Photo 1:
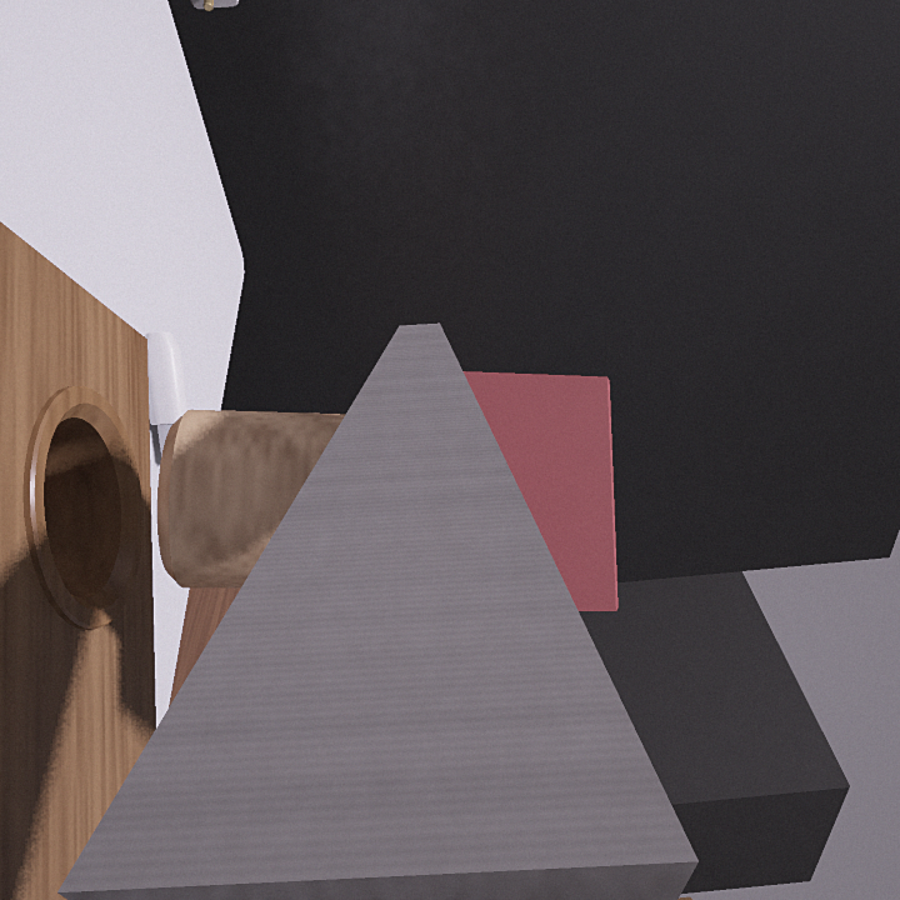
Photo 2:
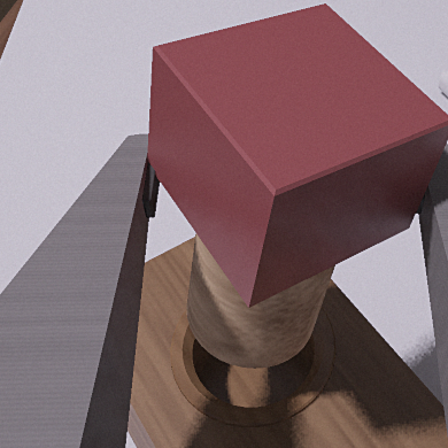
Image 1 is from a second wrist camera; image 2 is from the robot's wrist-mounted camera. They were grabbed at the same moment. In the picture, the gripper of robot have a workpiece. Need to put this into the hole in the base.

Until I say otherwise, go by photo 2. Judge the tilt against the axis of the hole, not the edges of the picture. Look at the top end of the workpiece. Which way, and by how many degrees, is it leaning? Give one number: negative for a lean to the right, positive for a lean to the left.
-10°
